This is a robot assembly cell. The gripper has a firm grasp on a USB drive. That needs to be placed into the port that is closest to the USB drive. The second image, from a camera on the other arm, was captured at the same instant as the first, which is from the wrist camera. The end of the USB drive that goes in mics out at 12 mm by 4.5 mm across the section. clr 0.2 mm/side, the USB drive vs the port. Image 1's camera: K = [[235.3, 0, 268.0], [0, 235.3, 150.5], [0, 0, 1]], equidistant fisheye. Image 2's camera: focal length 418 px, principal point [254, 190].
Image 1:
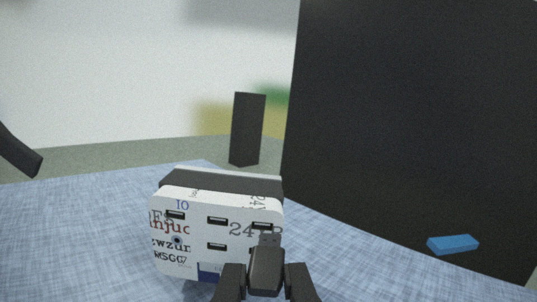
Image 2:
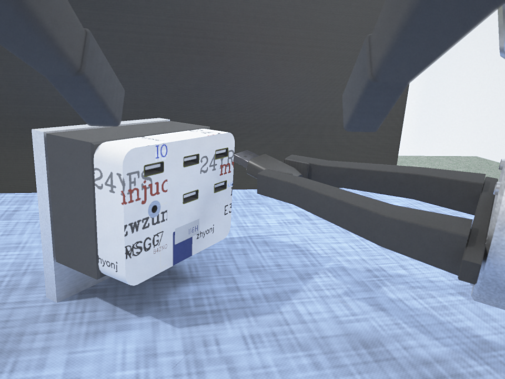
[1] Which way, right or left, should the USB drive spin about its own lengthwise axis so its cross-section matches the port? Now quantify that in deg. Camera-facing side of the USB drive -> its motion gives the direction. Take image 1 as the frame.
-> Right, 7 degrees
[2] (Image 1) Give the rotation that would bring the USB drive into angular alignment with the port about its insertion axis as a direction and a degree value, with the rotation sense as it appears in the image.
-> clockwise 7 deg
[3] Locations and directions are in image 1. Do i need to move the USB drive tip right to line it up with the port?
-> No
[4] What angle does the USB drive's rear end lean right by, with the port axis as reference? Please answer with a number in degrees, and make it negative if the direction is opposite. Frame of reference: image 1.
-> -7
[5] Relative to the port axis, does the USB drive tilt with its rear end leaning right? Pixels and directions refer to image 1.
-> No
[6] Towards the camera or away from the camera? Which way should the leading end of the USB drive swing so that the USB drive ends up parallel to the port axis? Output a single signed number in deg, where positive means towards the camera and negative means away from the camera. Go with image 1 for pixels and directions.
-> -12
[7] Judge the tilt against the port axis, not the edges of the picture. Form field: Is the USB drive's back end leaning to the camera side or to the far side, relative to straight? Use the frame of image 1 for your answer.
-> The back end leans 12° to the far side.
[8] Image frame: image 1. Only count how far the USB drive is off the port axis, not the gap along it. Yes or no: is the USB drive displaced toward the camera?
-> No
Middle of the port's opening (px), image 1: [262, 226]
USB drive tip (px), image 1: [270, 235]
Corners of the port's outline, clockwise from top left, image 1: [252, 221], [272, 223], [271, 230], [251, 228]
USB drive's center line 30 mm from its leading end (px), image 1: [265, 278]
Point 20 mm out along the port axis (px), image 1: [262, 245]
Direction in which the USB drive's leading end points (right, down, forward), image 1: [0.10, -0.43, 0.90]
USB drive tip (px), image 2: [240, 155]
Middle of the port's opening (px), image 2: [221, 153]
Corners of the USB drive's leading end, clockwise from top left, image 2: [233, 154], [247, 149], [246, 156], [232, 161]
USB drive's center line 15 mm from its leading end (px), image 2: [260, 165]
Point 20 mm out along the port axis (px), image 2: [251, 158]
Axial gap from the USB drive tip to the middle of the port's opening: 0.94 cm
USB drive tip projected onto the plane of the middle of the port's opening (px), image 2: [226, 152]
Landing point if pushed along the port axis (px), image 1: [270, 227]
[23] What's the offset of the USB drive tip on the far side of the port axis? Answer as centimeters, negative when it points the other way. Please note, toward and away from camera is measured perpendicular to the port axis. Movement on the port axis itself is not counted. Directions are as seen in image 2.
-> 0.49
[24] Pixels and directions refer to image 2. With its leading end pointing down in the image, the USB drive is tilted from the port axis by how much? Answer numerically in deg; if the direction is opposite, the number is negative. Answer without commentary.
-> -14
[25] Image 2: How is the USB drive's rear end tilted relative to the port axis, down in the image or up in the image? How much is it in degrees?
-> Down, 14 degrees
